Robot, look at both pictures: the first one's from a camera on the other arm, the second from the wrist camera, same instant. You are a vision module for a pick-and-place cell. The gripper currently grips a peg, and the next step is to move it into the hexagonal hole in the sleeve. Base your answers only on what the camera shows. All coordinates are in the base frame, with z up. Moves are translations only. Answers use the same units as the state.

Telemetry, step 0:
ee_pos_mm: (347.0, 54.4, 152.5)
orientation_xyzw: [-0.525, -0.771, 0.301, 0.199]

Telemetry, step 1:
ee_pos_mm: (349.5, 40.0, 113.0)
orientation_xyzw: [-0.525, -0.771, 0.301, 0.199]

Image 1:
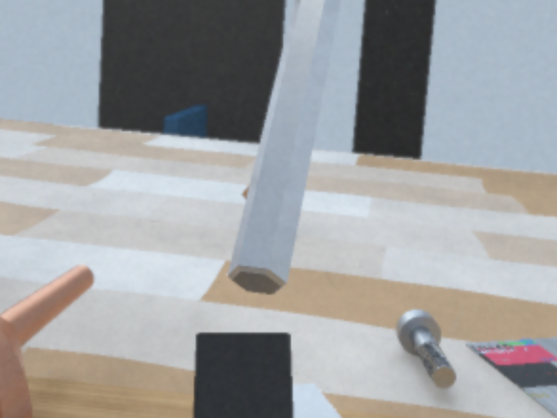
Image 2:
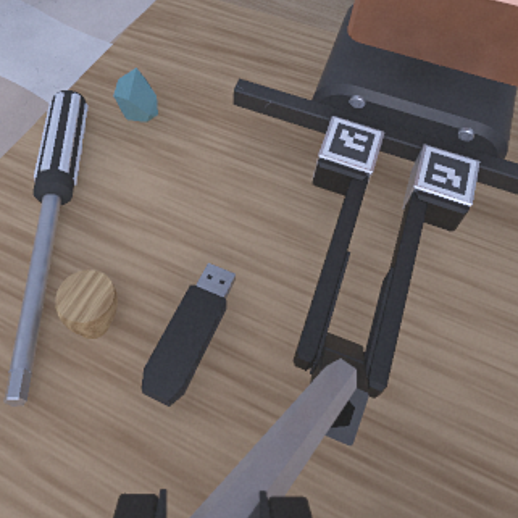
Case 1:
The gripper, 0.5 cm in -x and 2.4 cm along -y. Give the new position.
(344.5, 16.0, 113.0)
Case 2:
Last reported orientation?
[-0.525, -0.771, 0.301, 0.199]
